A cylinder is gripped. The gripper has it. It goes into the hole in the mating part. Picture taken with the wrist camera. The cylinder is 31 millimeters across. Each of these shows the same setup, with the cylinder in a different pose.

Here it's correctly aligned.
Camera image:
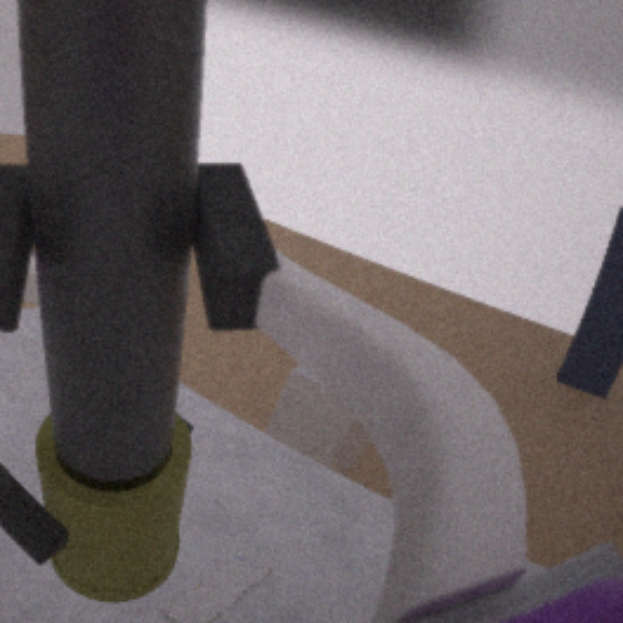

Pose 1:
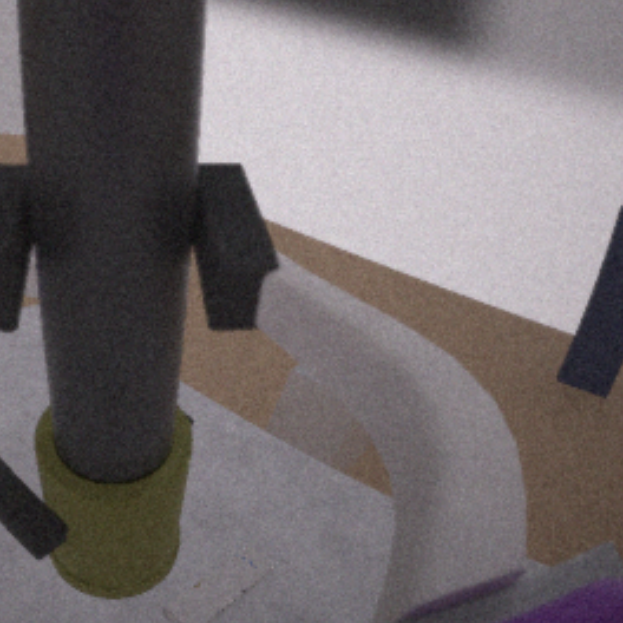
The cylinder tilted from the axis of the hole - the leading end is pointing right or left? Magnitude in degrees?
0.1 deg right

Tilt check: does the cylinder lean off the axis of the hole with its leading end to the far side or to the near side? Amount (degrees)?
0.0 deg

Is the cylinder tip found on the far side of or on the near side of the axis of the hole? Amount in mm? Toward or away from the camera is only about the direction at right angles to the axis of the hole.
0.2 mm to the near side

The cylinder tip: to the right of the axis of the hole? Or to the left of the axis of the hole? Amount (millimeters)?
0.1 mm right

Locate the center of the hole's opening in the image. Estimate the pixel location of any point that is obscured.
(113, 436)

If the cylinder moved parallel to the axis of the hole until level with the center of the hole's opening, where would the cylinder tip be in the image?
(113, 437)

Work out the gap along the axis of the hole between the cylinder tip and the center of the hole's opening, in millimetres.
0.2

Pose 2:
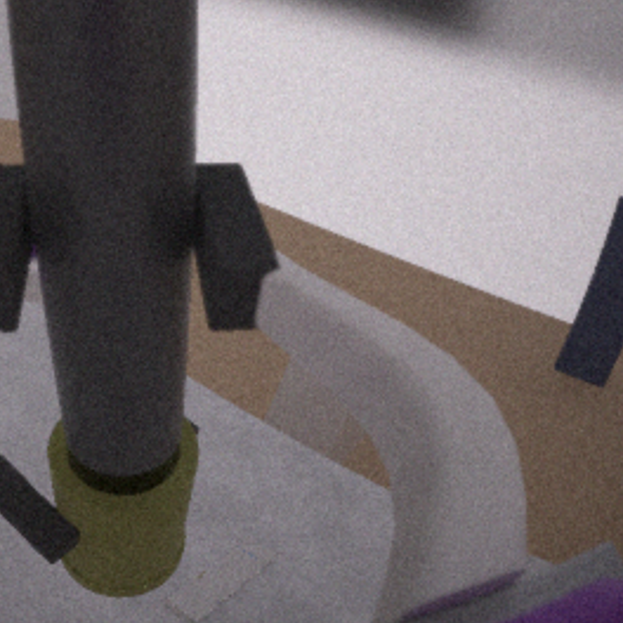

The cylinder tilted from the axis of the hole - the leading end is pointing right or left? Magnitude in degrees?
2.1 deg right

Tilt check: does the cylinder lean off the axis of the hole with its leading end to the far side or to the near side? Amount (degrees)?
0.2 deg to the far side

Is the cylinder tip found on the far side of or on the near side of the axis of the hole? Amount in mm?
0.1 mm to the far side

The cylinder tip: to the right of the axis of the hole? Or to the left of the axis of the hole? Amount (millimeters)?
0.1 mm left

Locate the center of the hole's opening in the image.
(123, 448)

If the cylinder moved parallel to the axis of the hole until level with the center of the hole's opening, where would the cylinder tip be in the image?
(123, 448)

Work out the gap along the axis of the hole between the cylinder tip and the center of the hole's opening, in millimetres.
8.8

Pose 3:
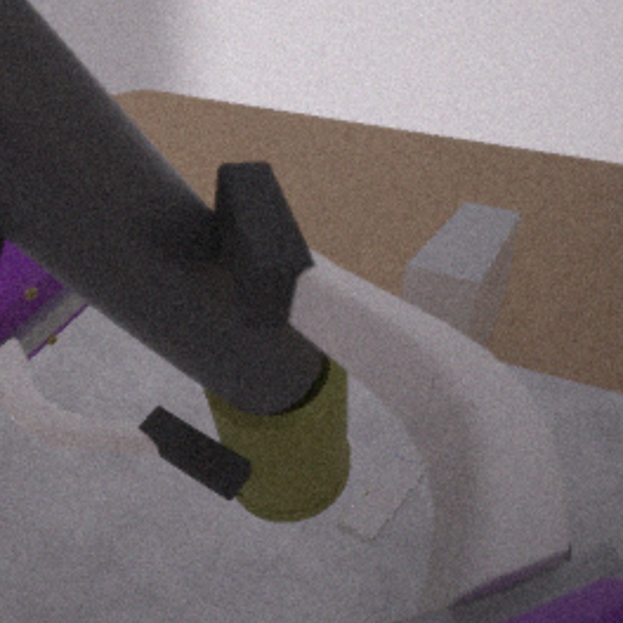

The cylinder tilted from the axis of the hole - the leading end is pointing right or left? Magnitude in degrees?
19.4 deg right

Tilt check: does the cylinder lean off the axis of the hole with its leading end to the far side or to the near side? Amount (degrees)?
7.9 deg to the far side

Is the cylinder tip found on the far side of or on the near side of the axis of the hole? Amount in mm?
3.1 mm to the near side

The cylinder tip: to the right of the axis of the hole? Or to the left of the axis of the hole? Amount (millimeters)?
0.8 mm left

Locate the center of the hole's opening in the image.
(274, 369)

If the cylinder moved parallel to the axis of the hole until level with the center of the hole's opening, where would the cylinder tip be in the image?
(273, 378)

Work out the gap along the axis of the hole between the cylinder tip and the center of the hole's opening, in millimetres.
7.2

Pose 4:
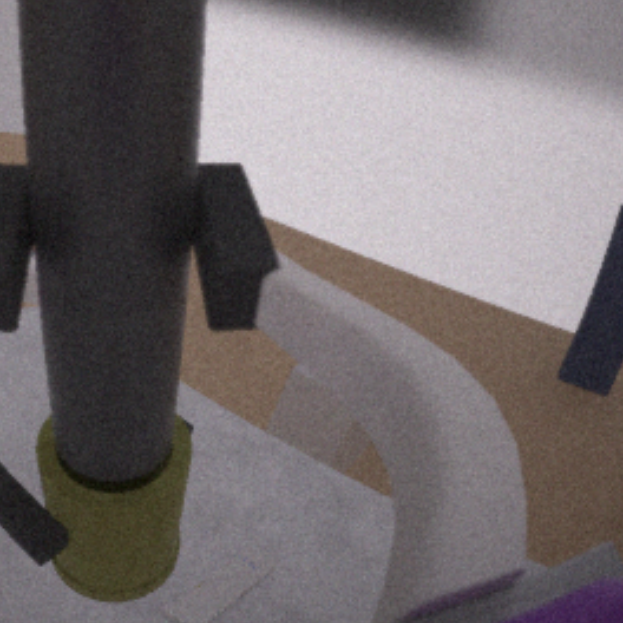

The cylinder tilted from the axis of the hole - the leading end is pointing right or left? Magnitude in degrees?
0.1 deg left

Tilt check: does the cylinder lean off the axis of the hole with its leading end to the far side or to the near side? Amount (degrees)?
0.2 deg to the near side

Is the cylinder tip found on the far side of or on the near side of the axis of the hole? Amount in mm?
0.1 mm to the far side

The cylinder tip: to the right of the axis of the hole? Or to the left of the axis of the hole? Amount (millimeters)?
0.1 mm left

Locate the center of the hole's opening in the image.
(114, 445)

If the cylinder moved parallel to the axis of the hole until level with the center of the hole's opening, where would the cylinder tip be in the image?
(113, 444)

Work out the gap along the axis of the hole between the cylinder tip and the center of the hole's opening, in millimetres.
4.0

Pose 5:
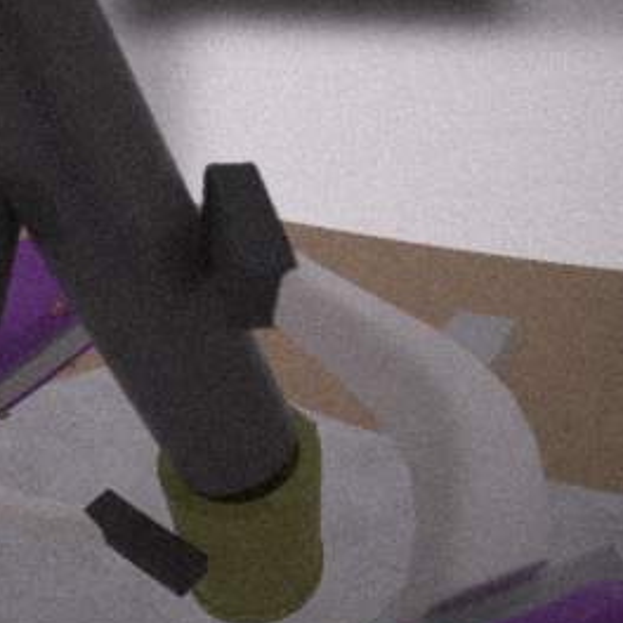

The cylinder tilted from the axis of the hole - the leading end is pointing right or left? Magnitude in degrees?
13.3 deg right

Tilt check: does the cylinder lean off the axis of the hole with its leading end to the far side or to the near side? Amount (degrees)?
5.0 deg to the near side

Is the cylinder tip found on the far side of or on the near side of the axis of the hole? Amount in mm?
3.0 mm to the near side

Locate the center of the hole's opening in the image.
(238, 453)

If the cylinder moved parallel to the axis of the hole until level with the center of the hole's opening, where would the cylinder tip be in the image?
(239, 462)

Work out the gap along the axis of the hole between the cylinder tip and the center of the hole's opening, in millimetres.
6.3

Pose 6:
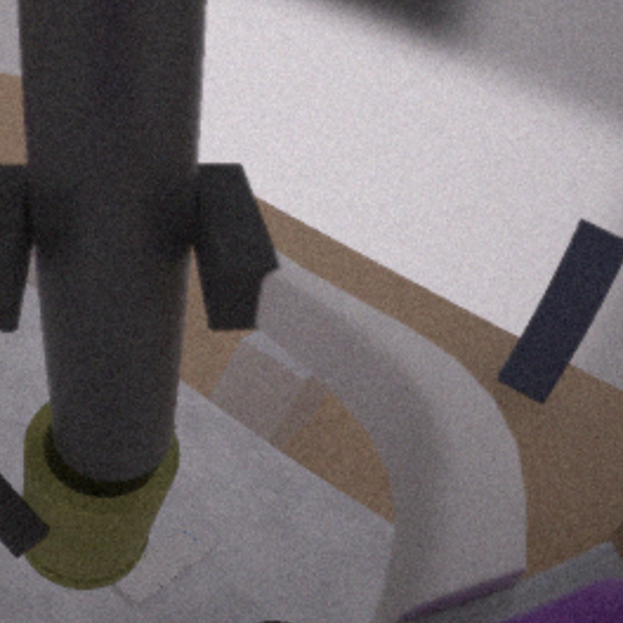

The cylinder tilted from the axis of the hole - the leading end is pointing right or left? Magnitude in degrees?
7.4 deg right

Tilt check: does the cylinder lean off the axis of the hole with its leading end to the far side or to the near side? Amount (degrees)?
3.9 deg to the near side

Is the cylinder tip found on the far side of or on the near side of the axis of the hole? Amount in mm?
1.8 mm to the far side

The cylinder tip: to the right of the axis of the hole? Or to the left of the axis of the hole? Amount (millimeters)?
2.1 mm right

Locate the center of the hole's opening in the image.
(102, 447)

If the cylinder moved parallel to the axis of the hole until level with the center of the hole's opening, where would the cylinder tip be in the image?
(111, 443)

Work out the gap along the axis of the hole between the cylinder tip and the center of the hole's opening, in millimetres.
3.8
